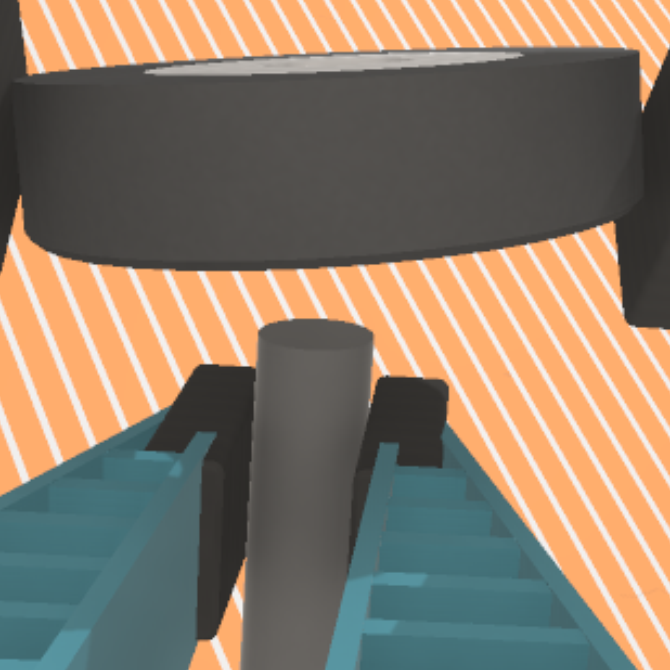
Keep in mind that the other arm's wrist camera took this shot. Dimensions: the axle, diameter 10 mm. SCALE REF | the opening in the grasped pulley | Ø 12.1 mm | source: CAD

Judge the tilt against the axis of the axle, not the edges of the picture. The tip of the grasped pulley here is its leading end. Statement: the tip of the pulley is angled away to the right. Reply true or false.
true
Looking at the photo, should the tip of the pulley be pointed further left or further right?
It should be pointed further left.
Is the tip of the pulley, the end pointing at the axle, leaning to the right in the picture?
Yes
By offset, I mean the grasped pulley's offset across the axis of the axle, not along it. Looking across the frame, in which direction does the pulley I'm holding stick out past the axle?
To the right.
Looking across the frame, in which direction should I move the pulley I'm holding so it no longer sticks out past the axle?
To the left.
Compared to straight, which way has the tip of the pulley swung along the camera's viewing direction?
Toward the camera
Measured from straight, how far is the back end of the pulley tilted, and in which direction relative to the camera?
2.1°, away from the camera
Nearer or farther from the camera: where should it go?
farther
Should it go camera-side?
No.
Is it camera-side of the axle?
Yes.
